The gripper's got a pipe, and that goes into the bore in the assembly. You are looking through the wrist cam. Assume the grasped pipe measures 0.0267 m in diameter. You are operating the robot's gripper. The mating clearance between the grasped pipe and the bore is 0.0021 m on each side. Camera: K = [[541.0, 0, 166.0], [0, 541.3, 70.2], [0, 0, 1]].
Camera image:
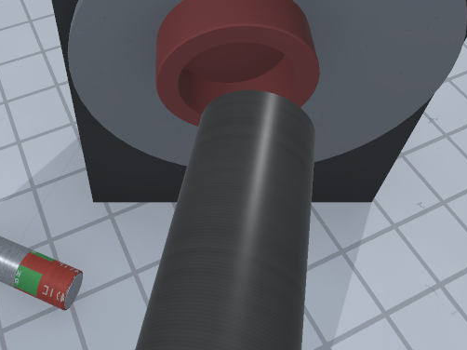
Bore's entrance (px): [237, 84]
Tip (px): [256, 132]
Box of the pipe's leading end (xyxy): [200, 90, 315, 169]
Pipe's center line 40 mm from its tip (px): [228, 294]
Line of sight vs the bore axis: 50 degrees
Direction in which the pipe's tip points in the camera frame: [0.25, -0.65, 0.72]
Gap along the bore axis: 18 mm
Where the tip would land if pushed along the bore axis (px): [248, 75]
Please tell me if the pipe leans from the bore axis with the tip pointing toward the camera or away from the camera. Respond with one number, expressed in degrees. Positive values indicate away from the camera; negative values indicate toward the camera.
+8
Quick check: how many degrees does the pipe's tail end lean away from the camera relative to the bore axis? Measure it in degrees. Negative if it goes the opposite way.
-8
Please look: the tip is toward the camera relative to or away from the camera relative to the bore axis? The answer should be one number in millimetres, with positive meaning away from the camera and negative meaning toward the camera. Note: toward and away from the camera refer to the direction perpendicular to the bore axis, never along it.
-3
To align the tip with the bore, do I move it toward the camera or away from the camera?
Away
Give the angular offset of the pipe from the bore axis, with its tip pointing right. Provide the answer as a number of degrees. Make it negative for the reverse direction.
+13
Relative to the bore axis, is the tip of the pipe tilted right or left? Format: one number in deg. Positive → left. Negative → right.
-13
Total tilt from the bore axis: 15 degrees
